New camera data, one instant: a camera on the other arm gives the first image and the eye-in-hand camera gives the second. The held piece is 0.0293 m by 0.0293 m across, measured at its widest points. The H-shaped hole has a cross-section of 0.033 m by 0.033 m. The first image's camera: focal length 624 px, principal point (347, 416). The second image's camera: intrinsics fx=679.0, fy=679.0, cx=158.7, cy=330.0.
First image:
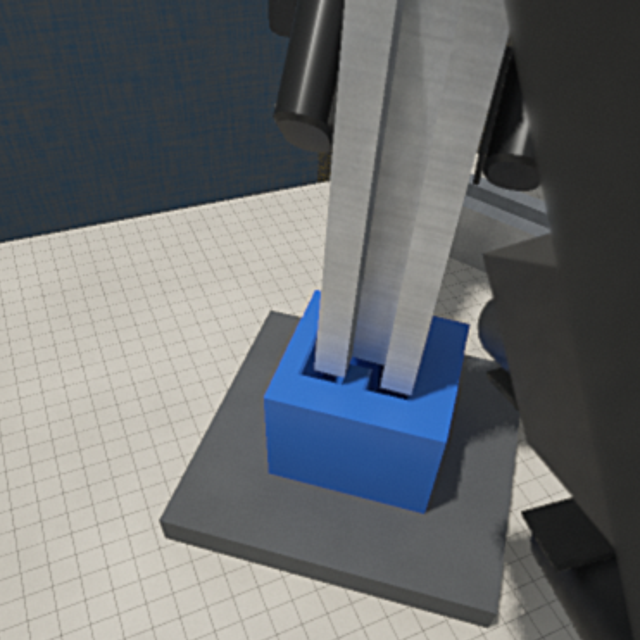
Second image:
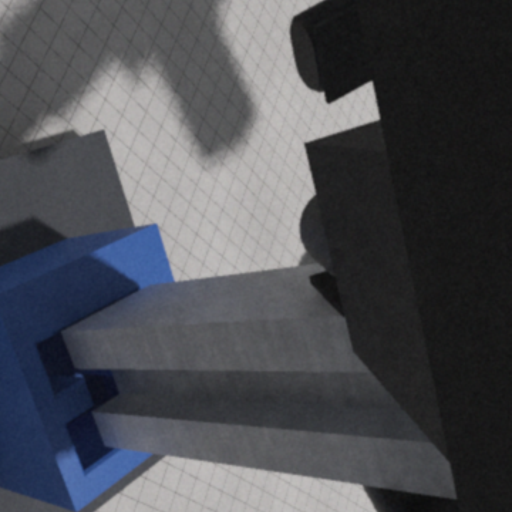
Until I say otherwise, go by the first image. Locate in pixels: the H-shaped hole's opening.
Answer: (366, 348)
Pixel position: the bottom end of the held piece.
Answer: (373, 348)
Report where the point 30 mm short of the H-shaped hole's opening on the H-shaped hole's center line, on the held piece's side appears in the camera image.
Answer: (375, 271)
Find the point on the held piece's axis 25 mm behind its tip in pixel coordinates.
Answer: (385, 284)
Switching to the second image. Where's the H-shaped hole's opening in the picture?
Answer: (113, 377)
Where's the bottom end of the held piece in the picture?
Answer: (128, 362)
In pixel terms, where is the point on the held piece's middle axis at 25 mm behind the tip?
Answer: (202, 363)
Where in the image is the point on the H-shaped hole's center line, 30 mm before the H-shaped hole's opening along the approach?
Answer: (203, 384)
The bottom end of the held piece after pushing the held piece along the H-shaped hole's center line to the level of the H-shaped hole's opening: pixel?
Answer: (118, 362)
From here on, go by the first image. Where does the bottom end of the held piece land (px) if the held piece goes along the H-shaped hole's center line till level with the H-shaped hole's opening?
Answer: (372, 357)
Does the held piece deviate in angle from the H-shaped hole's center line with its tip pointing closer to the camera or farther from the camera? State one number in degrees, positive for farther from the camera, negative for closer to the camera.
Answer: 0
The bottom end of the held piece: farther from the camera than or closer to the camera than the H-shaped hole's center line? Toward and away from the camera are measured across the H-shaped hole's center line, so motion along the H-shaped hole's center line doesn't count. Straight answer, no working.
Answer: Closer
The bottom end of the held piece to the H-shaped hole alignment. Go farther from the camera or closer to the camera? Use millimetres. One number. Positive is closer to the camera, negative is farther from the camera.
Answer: -3.4
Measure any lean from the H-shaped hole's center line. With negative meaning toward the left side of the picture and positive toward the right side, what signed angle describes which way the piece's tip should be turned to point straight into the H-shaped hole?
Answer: +2°
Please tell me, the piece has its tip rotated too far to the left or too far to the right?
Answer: Too far to the left.
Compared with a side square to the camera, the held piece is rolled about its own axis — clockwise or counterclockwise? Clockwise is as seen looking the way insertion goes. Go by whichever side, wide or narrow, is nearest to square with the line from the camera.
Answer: Clockwise
